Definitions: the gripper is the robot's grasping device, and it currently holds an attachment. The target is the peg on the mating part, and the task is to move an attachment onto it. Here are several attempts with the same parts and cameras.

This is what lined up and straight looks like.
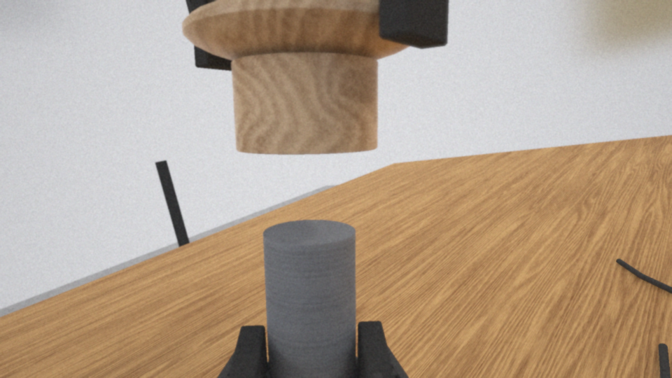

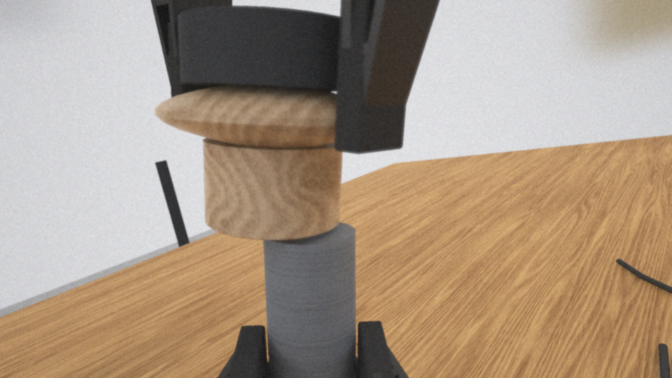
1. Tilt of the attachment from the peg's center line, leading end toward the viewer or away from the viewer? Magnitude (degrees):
Away, 3 degrees
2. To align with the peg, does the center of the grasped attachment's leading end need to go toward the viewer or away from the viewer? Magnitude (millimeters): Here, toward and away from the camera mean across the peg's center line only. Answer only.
Toward, 4.0 mm
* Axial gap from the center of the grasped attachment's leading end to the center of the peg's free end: 3.0 mm

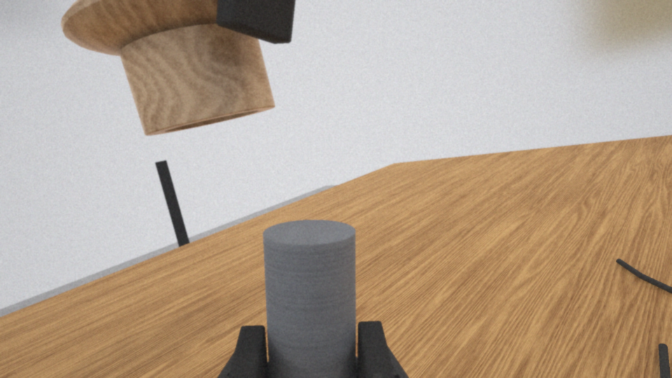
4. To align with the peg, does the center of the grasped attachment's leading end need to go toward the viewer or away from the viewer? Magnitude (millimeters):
Toward, 15.4 mm
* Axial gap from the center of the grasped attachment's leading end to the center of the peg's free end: 29.6 mm

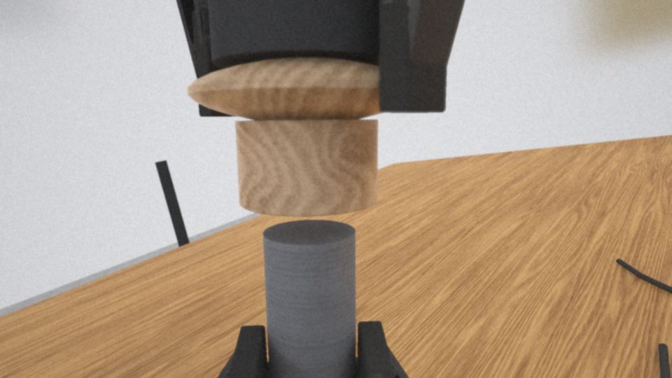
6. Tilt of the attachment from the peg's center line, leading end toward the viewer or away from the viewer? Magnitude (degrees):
0 degrees
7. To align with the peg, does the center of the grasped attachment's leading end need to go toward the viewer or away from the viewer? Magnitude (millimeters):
Toward, 0.1 mm
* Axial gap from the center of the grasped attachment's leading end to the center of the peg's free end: 8.3 mm

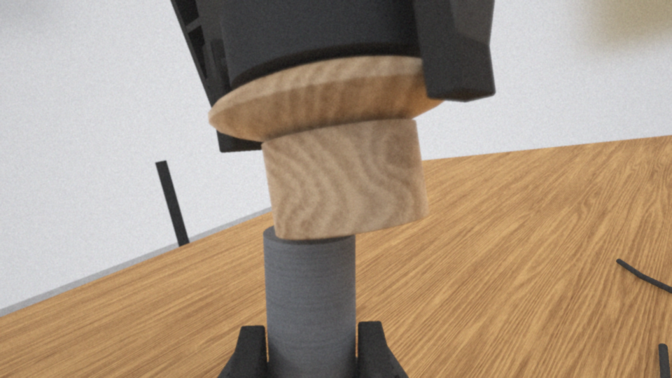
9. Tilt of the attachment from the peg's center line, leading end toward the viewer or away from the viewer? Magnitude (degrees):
Toward, 8 degrees
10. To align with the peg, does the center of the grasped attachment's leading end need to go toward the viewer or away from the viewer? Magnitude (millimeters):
Away, 12.5 mm
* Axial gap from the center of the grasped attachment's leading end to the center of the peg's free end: 5.3 mm

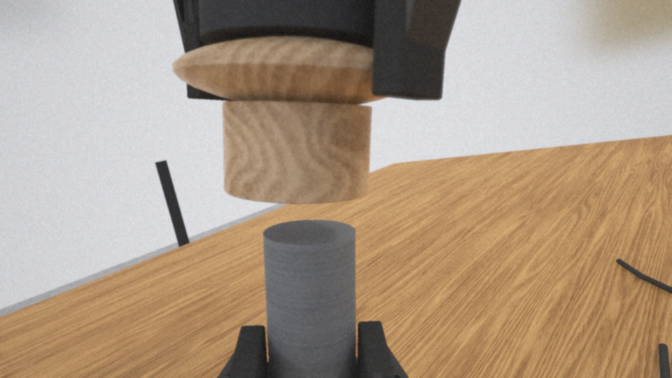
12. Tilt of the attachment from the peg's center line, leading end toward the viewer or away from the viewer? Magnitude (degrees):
0 degrees
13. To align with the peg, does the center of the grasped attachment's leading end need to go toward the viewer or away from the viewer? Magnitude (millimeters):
Away, 3.5 mm
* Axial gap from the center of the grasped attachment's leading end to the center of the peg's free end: 12.1 mm
